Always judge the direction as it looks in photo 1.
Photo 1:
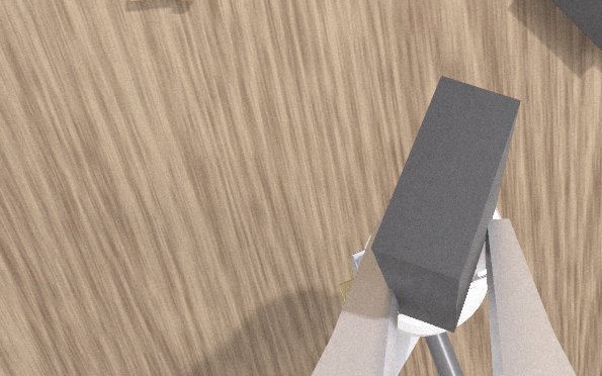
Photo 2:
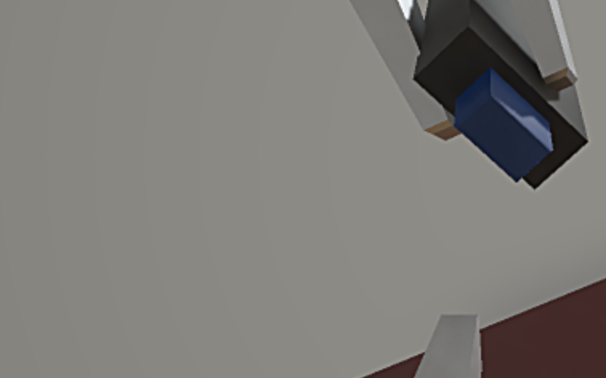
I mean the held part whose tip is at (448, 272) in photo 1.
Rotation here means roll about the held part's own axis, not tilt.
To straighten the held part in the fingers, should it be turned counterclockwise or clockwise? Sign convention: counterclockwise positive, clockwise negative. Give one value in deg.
20

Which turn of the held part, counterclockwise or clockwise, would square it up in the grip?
counterclockwise

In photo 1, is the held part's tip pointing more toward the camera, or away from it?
away
